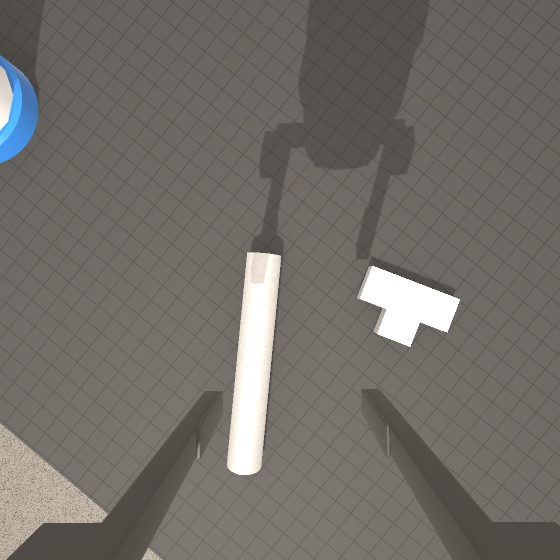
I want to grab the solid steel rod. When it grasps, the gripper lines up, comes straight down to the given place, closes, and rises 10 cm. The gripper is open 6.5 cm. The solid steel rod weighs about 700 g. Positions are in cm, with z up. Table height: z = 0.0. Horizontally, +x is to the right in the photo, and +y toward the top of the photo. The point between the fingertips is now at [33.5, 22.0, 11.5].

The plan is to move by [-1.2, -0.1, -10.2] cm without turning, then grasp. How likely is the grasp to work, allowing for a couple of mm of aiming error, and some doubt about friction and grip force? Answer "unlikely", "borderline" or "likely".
borderline
